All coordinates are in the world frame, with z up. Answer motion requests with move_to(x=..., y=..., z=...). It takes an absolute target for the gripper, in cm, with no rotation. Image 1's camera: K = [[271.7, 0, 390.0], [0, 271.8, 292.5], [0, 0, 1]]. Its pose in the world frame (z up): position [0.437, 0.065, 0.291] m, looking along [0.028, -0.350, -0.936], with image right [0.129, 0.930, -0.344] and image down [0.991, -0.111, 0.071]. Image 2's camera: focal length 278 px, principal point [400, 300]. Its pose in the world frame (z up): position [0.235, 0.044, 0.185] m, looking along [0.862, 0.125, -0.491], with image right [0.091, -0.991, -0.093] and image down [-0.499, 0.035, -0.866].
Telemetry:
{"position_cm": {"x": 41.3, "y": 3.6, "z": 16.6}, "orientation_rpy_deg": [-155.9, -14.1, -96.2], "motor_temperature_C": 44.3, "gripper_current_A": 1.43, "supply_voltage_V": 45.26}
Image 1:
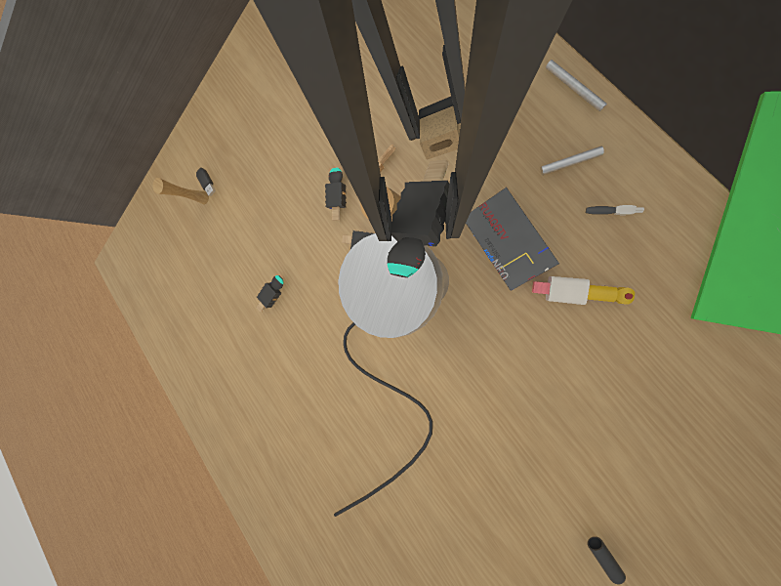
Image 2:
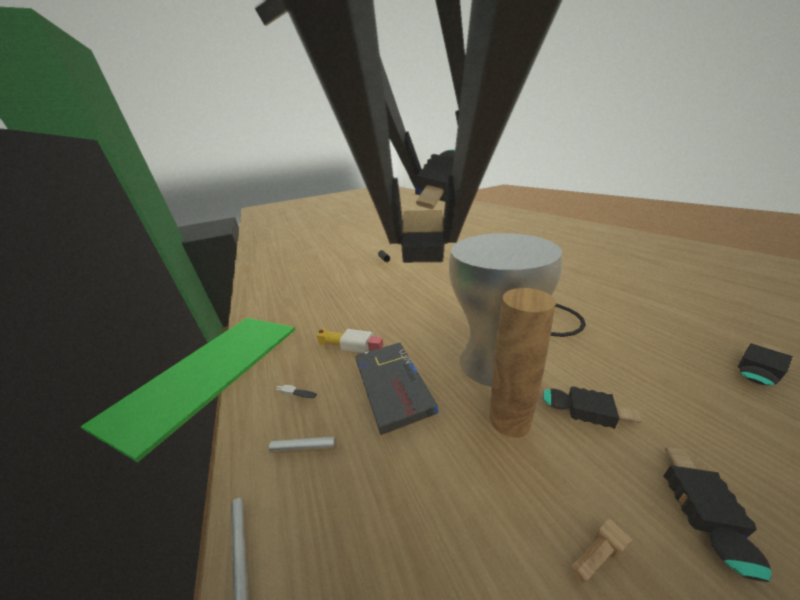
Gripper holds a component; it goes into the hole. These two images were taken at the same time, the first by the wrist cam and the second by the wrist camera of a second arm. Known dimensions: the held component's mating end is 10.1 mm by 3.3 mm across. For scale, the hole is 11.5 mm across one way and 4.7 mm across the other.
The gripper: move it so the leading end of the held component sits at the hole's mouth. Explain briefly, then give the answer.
Now at {"x": 41.3, "y": 3.6, "z": 16.6}
Move by {"x": -1.0, "y": 0.1, "z": -0.5}
x: 41.3 - 1.0 = 40.3
y: 3.6 + 0.1 = 3.7
z: 16.6 - 0.5 = 16.1
Final answer: move_to(x=40.3, y=3.7, z=16.1)
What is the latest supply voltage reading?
45.26 V
